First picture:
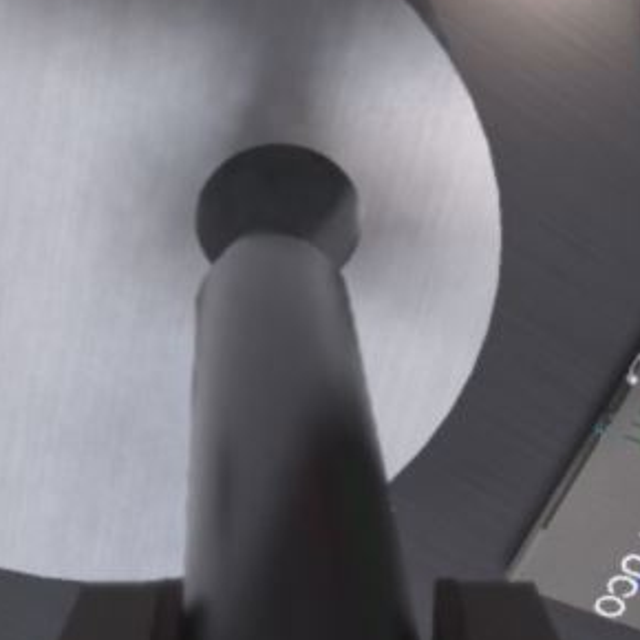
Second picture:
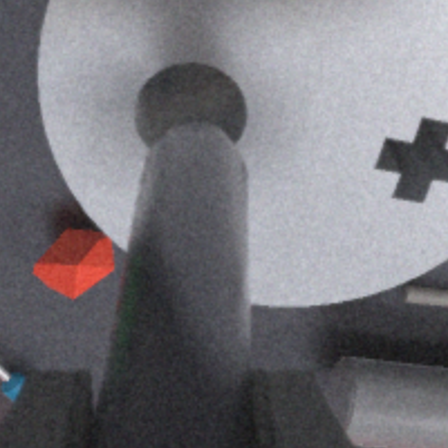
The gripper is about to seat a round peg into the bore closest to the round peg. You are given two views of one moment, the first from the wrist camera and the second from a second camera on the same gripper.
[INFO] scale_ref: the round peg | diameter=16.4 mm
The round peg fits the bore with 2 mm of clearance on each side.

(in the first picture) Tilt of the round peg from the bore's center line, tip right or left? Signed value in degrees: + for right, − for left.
-2.6
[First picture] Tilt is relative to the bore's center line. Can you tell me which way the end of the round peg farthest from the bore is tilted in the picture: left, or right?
Right
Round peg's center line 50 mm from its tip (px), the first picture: (294, 576)
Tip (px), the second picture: (197, 145)
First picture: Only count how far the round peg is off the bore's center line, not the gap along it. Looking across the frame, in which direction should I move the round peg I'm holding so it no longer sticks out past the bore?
To the right.
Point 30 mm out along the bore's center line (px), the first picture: (279, 357)
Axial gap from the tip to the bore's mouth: 12 mm
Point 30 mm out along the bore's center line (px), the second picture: (190, 202)
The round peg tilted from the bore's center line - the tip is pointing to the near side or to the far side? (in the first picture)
Far side
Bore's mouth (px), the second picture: (190, 115)
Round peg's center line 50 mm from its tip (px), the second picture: (179, 352)
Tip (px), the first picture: (269, 266)
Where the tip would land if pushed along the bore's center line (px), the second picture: (196, 115)
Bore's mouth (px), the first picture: (279, 220)
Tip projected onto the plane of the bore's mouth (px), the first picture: (270, 220)
